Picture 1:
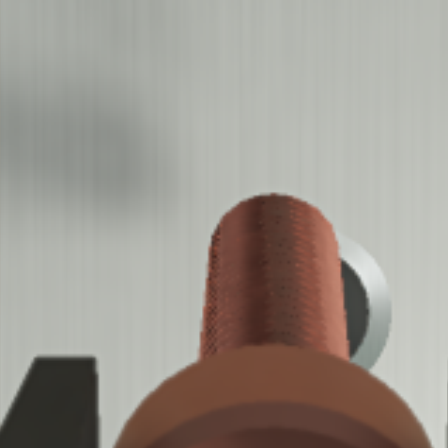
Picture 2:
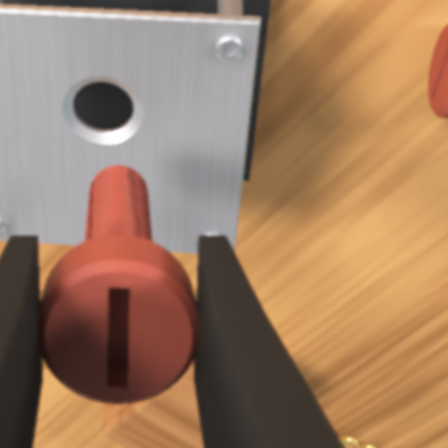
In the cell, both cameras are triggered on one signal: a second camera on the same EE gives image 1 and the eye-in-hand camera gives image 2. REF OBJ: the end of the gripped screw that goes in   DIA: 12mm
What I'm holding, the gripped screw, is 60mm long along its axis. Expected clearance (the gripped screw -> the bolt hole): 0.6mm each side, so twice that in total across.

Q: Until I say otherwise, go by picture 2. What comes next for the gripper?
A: Tilt the gripped screw's tail end 2 degrees left and 20 degrees farther from the camera, pivoting on its leading end. Move the gripped screw 6.1 mm left and 5.1 mm closer to the camera. Then slide it straight in.
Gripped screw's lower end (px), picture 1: [273, 253]
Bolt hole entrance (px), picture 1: [306, 312]
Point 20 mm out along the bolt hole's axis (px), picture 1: [332, 319]
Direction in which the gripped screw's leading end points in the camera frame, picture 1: [0.00, -0.35, 0.94]
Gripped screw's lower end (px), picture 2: [118, 192]
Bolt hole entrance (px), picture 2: [102, 111]
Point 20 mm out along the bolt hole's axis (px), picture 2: [91, 169]
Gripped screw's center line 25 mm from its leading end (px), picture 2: [118, 240]
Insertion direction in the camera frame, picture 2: [0.10, -0.64, 0.76]
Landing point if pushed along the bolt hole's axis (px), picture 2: [127, 135]
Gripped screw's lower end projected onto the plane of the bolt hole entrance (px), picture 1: [254, 253]
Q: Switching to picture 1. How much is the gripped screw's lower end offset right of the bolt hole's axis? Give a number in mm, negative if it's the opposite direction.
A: -5.3
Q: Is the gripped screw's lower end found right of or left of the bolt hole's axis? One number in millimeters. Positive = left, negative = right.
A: 5.3
